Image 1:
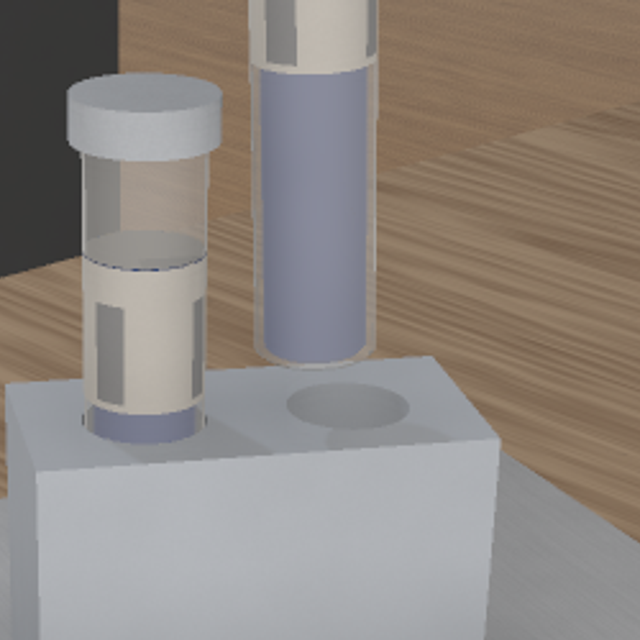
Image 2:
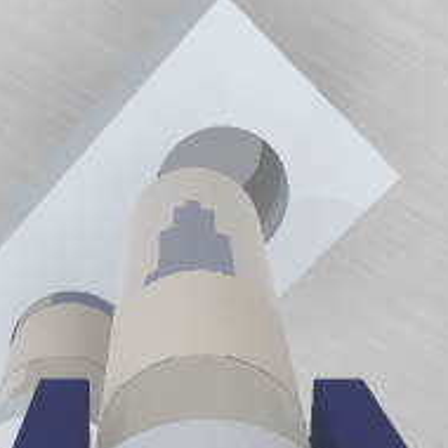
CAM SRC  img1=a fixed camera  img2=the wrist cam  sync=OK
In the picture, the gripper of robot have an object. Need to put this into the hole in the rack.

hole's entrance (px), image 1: (348, 405)
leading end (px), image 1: (315, 350)
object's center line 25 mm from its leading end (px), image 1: (314, 232)
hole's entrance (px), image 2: (221, 195)
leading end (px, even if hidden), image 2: (192, 233)
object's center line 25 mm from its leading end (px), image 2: (194, 277)
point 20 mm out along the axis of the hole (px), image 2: (228, 220)
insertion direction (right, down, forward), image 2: [0.00, -0.45, 0.89]
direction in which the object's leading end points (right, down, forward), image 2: [0.03, -0.48, 0.88]
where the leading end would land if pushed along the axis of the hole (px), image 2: (190, 218)
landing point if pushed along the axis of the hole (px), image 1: (312, 405)

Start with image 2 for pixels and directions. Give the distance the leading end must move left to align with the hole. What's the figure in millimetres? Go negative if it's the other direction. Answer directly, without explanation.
-5.8

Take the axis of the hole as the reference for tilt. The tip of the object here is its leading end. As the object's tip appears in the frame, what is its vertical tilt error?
Tip tilted up

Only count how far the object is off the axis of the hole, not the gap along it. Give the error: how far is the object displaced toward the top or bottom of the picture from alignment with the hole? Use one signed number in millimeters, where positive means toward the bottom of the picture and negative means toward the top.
+4.3 mm

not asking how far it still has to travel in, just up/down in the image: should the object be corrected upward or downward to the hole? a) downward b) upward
b
